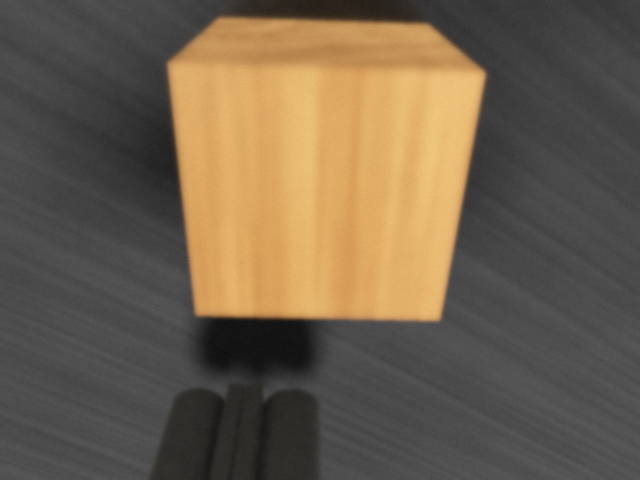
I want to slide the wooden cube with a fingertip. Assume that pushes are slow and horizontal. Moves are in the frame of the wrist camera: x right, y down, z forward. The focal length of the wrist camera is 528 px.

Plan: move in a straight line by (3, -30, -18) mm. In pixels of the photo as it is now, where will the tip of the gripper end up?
(249, 207)

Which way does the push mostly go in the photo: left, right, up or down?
up

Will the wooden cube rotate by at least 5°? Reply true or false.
true
